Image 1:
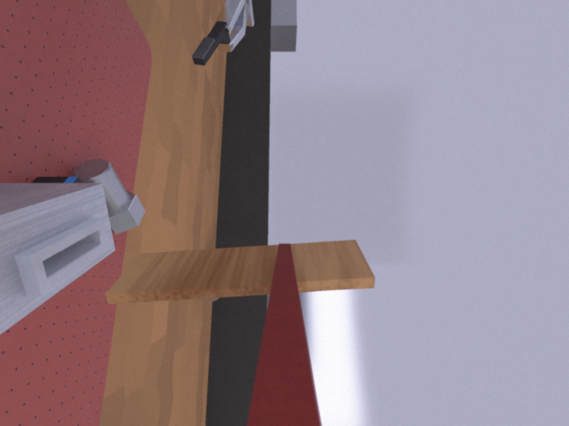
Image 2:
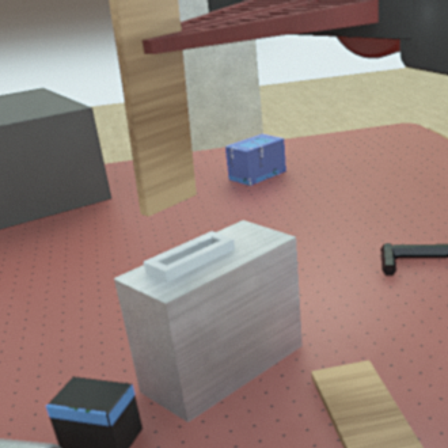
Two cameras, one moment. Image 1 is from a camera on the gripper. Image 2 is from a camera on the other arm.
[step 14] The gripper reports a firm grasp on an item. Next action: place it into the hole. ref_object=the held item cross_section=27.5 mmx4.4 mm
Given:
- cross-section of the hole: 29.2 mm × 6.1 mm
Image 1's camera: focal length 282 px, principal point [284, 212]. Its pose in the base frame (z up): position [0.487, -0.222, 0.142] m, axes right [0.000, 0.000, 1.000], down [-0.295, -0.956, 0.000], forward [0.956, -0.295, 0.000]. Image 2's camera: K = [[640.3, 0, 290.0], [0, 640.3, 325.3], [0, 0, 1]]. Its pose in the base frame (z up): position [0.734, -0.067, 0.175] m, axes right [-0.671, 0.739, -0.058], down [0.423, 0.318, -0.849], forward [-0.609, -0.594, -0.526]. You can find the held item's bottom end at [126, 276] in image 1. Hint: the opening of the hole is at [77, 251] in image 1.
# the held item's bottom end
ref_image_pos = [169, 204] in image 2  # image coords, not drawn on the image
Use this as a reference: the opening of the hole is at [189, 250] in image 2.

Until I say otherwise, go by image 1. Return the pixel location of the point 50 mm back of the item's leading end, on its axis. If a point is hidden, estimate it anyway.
[253, 268]
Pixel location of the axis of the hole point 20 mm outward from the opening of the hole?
[129, 251]
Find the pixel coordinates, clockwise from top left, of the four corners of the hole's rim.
[43, 261], [99, 230], [102, 243], [48, 277]
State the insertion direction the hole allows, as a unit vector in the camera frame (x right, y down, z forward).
[-1.00, 0.00, 0.00]
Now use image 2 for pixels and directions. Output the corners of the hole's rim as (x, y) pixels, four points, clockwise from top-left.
[157, 260], [211, 236], [220, 239], [166, 264]
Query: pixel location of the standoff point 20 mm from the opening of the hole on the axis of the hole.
[182, 204]
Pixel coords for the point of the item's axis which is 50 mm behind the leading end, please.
[154, 78]
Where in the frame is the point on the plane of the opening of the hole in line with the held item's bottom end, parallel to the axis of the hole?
[175, 243]
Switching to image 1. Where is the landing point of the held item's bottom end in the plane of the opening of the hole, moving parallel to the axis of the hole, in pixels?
[81, 276]
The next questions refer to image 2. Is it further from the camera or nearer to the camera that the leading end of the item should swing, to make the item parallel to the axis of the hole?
nearer
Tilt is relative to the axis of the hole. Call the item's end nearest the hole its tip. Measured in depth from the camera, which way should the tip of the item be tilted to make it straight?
Toward the camera
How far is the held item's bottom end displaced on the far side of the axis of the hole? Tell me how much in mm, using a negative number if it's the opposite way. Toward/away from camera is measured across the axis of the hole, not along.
+9
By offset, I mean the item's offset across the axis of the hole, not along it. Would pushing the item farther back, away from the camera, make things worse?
Yes
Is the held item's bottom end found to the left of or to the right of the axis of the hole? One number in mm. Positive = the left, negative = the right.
+5
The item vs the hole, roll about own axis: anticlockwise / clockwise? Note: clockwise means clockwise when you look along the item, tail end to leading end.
anticlockwise
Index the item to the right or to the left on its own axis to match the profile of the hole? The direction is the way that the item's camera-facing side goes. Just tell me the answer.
left
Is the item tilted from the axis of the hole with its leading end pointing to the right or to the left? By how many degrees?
left, 2.5°
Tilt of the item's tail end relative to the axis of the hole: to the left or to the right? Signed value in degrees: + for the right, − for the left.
+2.5
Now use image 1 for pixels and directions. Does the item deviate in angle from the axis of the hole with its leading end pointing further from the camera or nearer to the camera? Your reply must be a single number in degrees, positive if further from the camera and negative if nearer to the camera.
+2.0
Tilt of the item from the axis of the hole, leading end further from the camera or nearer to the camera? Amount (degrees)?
further, 2.0°
